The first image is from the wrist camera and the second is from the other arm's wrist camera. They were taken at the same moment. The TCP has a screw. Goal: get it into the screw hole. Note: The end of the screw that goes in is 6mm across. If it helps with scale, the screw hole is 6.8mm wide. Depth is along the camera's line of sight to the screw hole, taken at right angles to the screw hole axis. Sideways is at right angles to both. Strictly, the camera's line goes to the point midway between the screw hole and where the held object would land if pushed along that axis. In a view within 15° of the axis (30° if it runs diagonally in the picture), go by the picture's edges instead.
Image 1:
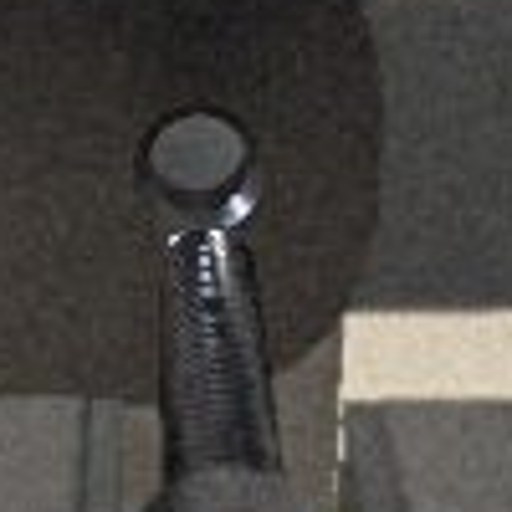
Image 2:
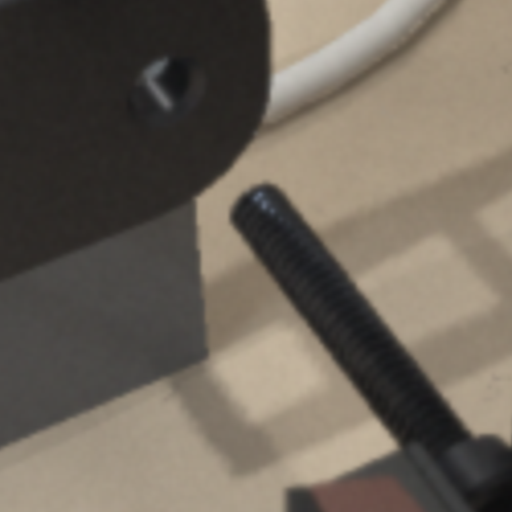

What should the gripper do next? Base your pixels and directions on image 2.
It's lined up and straight, so guide it straight in.
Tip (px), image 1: (207, 268)
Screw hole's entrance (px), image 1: (198, 170)
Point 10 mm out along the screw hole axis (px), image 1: (201, 219)
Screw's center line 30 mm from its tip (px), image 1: (223, 495)
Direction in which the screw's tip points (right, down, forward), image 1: [0.00, -0.54, 0.84]
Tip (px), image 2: (255, 205)
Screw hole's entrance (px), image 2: (166, 92)
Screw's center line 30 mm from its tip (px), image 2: (420, 420)
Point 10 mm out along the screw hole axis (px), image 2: (211, 150)
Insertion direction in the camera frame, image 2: [-0.45, -0.63, 0.63]
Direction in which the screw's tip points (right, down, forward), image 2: [-0.45, -0.63, 0.63]
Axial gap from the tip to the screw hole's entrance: 18.9 mm
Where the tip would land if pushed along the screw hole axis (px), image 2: (168, 91)
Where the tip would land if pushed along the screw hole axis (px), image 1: (200, 169)

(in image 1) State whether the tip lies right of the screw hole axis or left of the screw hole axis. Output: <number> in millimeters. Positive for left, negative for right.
-0.1
